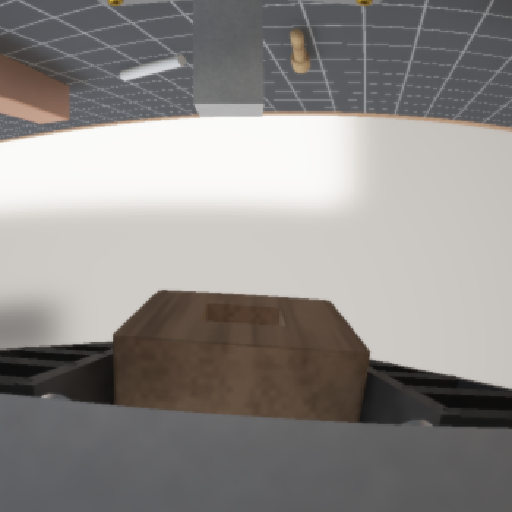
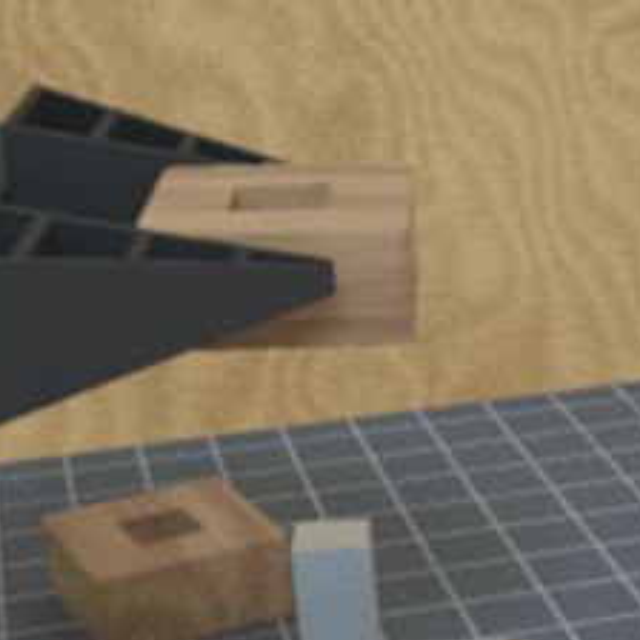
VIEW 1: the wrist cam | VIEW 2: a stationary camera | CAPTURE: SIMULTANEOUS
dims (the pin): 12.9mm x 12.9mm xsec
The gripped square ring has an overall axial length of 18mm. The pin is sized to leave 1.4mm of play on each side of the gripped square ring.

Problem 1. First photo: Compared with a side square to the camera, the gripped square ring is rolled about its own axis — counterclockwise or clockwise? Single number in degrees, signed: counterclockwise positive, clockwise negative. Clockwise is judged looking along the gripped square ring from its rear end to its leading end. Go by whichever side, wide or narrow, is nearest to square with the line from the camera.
0
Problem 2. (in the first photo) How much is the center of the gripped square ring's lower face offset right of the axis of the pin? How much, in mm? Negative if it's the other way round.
3.0
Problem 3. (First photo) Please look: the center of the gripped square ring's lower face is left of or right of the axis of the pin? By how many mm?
3.0 mm right
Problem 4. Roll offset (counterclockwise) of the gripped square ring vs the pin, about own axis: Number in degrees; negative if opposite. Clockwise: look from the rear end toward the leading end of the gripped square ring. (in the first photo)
0
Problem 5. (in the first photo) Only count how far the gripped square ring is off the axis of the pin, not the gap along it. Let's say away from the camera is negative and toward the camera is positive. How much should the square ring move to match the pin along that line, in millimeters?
-3.0 mm
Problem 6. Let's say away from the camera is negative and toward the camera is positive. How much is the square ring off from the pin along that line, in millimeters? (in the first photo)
+3.0 mm
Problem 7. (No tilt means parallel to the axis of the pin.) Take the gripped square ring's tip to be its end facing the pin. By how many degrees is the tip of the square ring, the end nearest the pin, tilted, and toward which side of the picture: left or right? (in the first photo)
2° to the right
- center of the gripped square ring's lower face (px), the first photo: (243,313)
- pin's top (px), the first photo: (230,110)
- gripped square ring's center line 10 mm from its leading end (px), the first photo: (240,361)
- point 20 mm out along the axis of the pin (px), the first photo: (229,209)
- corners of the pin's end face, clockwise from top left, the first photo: (193,103), (264,103), (262,117), (200,117)
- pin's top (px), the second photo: (330,535)
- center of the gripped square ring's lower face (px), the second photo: (291,306)
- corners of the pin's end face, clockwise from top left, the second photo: (296,523), (368,519), (366,547), (290,552)
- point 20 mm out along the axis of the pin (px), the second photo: (319,427)
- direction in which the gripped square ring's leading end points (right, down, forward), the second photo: [0.01, 0.87, 0.49]
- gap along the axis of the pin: 40.3 mm
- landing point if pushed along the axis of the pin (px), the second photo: (314,529)
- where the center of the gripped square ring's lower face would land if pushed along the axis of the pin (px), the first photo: (245,107)
